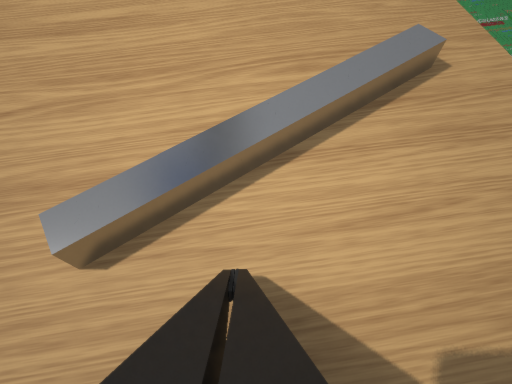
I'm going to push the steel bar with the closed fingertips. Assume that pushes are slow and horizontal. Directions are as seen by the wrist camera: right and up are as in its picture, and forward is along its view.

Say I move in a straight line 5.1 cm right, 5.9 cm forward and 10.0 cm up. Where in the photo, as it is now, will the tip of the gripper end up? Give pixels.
[326, 81]

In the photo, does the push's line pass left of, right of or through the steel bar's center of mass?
Right of it

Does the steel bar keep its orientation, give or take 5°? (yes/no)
no

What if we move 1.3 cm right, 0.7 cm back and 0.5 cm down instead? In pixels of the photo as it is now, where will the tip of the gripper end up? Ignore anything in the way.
[269, 291]

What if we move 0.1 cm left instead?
[233, 273]
